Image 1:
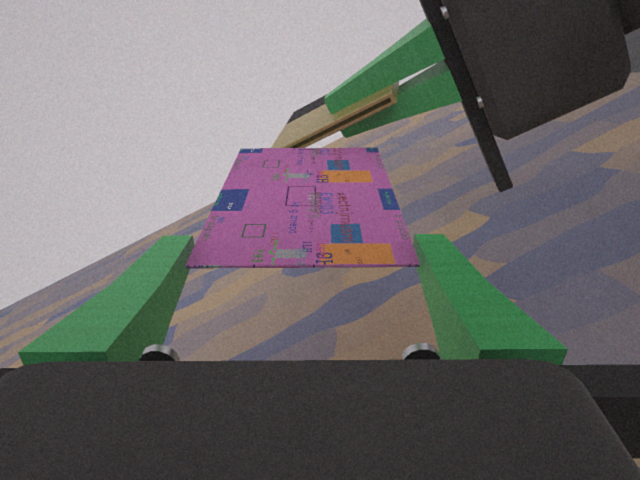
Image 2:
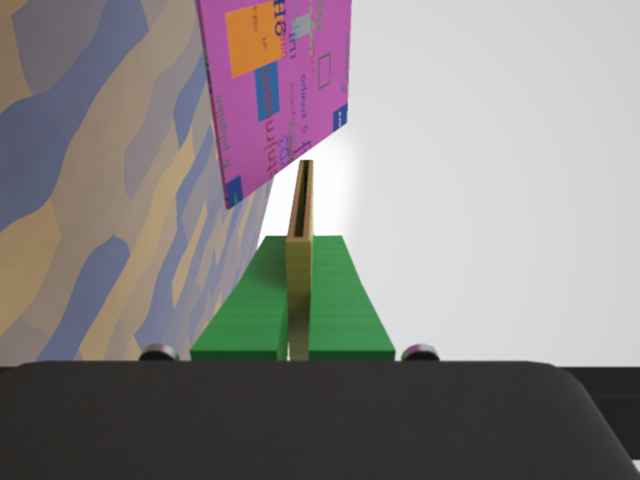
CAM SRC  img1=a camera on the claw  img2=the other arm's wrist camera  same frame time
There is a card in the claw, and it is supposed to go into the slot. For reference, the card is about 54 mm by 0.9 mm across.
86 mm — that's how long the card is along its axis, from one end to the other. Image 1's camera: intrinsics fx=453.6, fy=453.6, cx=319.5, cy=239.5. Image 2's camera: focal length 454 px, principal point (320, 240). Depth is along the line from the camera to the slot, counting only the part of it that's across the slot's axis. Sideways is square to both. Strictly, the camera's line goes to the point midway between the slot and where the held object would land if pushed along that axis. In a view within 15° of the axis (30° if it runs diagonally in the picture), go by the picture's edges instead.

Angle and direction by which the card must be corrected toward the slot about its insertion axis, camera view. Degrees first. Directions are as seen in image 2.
30° counterclockwise
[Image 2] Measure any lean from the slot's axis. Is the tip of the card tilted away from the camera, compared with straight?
Yes
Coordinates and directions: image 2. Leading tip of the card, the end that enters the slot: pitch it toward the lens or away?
Toward the lens
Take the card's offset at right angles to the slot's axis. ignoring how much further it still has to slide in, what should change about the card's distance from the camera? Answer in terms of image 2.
make it closer
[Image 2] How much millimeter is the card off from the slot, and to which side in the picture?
1 mm to the left
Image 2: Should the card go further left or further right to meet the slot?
right
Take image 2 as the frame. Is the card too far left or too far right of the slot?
left
